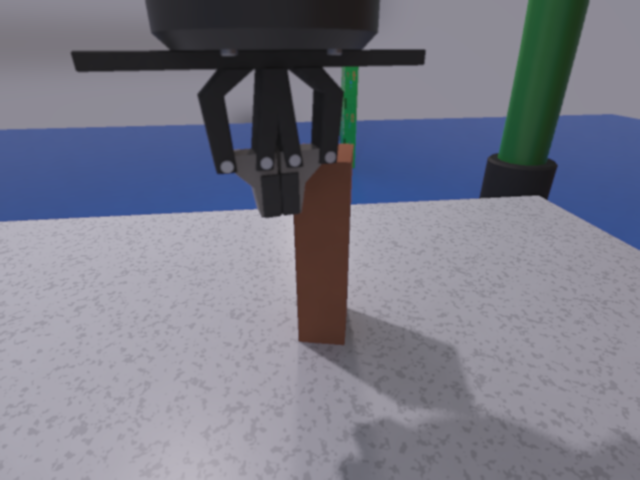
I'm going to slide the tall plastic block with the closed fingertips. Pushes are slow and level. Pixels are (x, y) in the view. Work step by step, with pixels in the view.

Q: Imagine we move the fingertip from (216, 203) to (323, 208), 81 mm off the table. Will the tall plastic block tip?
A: Center of mass: (324, 248)
The push is 81 mm up, and the edge of the base is 14 mm past the center of mass.
Tipping takes table friction over about 0.2, and most tables have more.
Answer: Yes
